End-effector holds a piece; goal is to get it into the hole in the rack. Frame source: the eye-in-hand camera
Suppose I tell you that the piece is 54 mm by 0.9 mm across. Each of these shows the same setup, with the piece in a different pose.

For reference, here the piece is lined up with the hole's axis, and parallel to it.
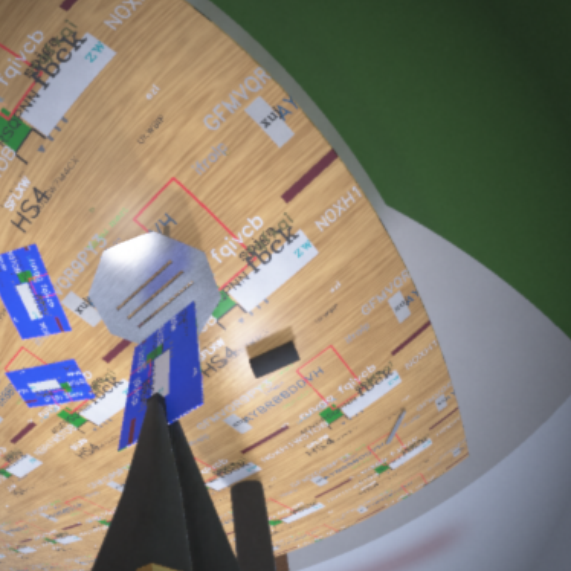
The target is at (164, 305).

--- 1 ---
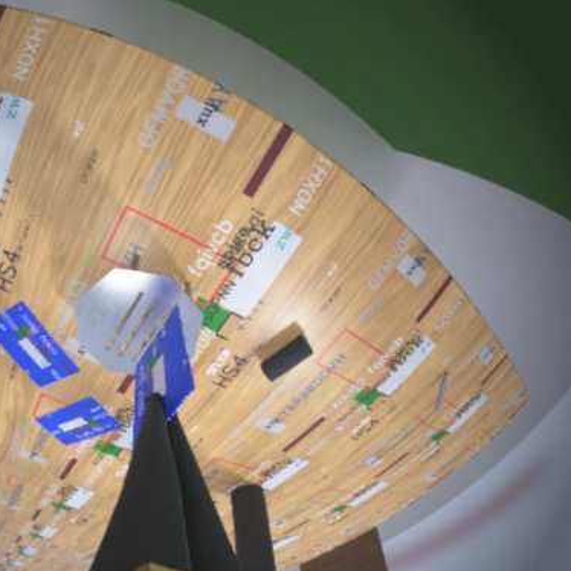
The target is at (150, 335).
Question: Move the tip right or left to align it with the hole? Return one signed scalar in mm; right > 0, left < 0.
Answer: -4

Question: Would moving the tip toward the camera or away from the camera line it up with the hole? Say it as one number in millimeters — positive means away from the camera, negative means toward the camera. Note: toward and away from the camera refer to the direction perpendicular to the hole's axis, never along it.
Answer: 9
